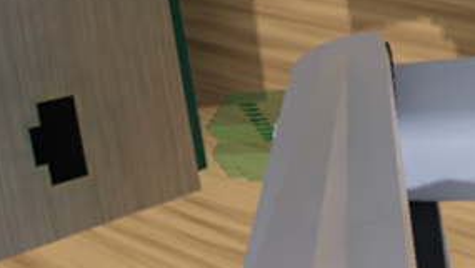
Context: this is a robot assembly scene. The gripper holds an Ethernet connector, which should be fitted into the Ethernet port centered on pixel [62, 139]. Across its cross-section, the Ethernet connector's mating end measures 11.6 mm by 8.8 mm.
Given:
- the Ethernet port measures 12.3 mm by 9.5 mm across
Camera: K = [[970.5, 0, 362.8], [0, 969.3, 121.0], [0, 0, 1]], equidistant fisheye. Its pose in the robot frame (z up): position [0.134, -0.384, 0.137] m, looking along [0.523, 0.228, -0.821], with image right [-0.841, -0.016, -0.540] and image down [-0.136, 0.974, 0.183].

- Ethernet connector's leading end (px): (238, 138)
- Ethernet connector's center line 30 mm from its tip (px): (404, 131)
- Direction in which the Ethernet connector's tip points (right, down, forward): [-0.78, 0.04, 0.63]
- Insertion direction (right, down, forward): [-0.83, 0.07, 0.56]
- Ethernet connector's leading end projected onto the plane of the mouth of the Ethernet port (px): (144, 145)

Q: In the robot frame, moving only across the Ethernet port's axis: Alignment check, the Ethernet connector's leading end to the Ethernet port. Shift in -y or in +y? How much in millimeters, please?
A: -y, 4 mm

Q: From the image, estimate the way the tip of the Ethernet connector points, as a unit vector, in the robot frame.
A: [0.98, 0.19, -0.09]

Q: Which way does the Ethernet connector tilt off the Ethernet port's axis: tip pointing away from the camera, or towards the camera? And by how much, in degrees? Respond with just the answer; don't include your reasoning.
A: Away, 5 degrees

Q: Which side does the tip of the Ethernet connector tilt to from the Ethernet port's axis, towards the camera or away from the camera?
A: Away

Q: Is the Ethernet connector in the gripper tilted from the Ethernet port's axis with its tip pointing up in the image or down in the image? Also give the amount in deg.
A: Up, 1 degree

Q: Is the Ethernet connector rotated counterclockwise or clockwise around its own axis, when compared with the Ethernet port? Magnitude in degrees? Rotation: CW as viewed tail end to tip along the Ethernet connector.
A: Counterclockwise, 34 degrees

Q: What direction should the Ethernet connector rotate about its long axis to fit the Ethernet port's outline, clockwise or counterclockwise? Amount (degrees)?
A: Clockwise, 34 degrees

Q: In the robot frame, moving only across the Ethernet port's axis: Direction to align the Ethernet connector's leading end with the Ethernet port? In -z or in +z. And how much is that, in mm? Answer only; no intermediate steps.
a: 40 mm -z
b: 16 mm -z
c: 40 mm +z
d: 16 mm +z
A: d

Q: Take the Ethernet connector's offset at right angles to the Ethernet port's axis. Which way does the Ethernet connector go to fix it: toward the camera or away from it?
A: Toward the camera, 17 mm.

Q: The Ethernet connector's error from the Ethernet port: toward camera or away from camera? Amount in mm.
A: Away from camera, 17 mm.

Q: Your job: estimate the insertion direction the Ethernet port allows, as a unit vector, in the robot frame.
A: [0.98, 0.21, 0.00]

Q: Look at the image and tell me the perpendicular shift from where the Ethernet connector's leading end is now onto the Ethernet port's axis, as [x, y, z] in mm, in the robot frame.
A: [0.9, -4.1, 16.2]
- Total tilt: 5 degrees
